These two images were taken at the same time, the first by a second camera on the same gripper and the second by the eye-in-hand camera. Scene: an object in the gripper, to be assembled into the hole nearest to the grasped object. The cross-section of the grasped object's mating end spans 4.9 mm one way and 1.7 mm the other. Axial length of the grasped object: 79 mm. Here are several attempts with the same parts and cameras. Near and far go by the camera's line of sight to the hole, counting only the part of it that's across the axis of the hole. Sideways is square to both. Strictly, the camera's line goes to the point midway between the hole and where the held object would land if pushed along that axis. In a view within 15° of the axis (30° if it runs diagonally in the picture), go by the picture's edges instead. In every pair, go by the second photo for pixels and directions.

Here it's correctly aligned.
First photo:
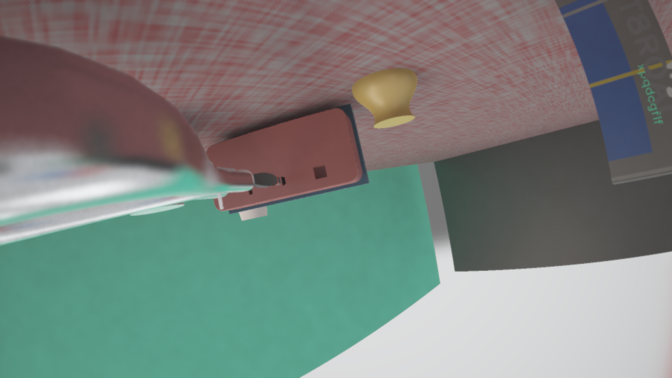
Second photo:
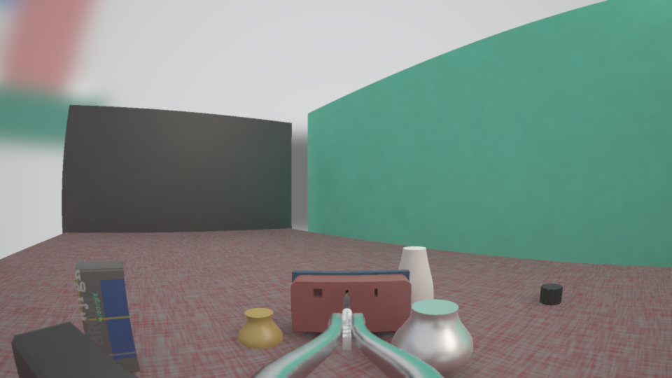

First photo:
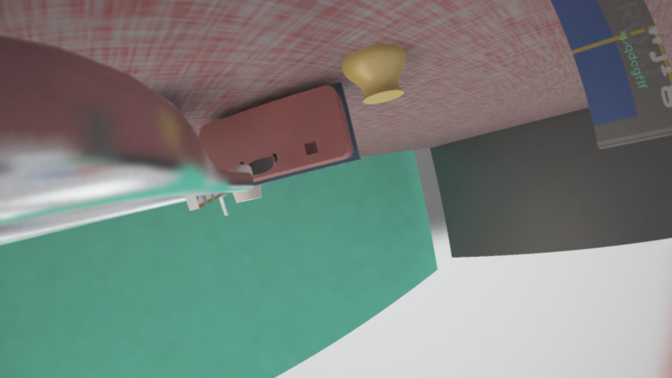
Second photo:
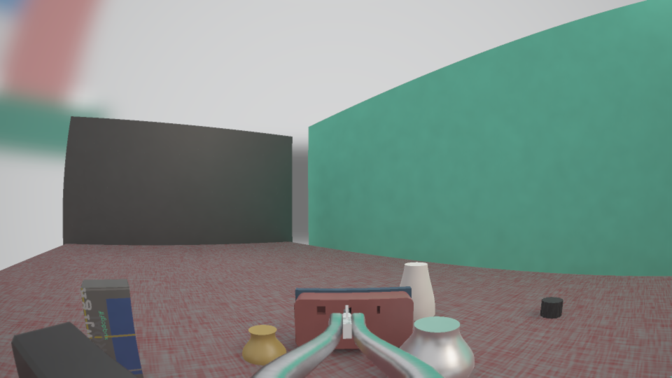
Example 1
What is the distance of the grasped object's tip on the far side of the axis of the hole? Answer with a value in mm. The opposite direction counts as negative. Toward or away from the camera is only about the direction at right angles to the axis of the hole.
-2

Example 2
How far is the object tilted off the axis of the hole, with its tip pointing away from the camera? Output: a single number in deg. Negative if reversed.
11
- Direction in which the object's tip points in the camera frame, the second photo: [0.03, 0.27, 0.96]
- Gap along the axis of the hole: 9 mm

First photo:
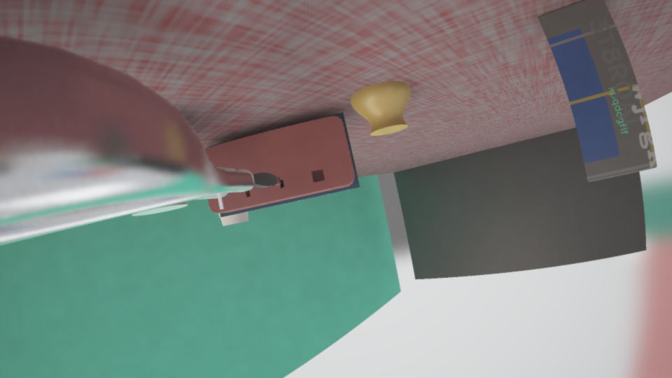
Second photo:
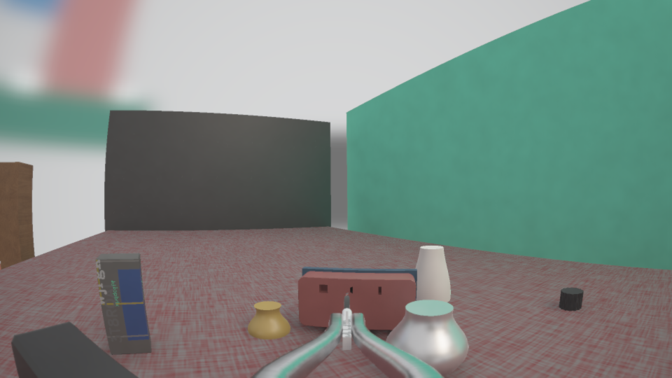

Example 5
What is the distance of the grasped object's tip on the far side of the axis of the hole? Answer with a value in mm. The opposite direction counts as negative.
1

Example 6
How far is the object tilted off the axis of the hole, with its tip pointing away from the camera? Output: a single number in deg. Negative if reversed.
4
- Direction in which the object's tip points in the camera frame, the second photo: [0.03, 0.04, 1.00]
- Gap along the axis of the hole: 12 mm

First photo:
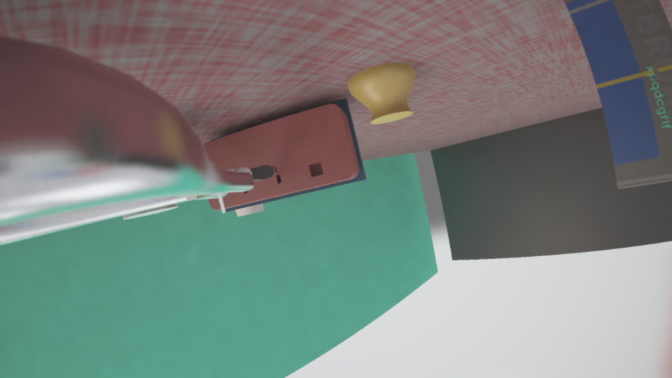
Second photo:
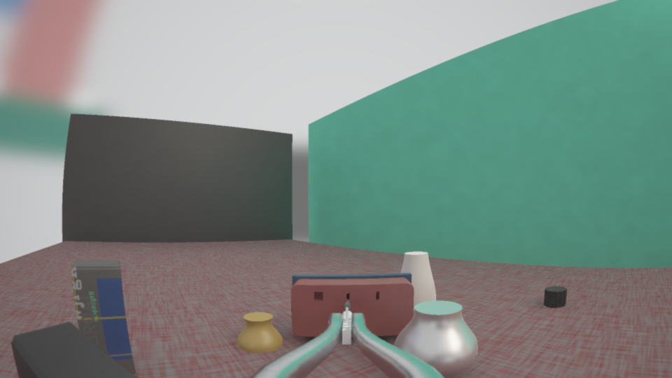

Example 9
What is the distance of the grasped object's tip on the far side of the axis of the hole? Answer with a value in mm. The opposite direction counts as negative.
5

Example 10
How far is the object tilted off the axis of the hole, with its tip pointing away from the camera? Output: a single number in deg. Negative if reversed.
5
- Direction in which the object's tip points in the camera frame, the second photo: [0.04, 0.16, 0.99]
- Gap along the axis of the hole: 3 mm

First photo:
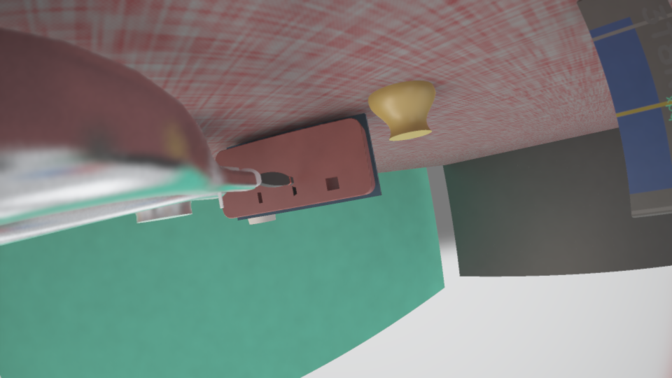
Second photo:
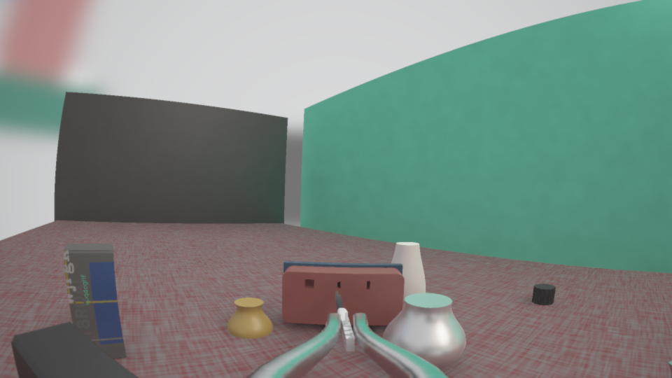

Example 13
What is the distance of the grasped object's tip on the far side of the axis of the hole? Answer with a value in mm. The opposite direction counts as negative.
5

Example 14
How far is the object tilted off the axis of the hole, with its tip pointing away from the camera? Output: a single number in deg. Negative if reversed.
-1
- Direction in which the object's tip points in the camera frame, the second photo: [-0.08, 0.01, 1.00]
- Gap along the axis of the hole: 5 mm

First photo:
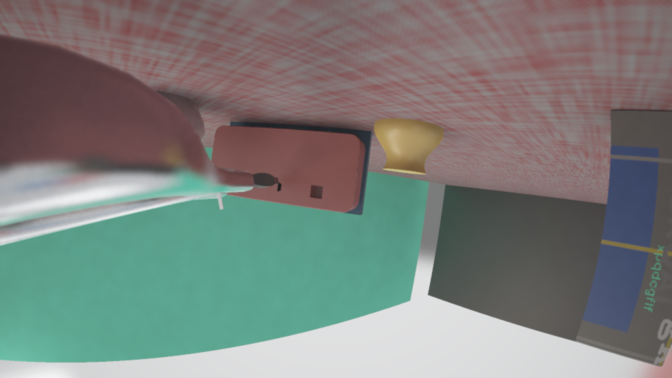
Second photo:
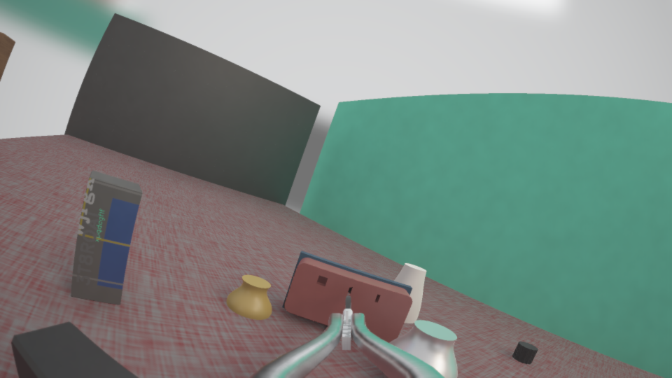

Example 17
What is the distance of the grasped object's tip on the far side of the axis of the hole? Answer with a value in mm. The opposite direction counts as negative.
3

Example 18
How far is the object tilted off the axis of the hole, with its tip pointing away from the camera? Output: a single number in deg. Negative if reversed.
1
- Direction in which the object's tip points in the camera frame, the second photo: [0.05, 0.04, 1.00]
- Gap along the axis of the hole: 5 mm
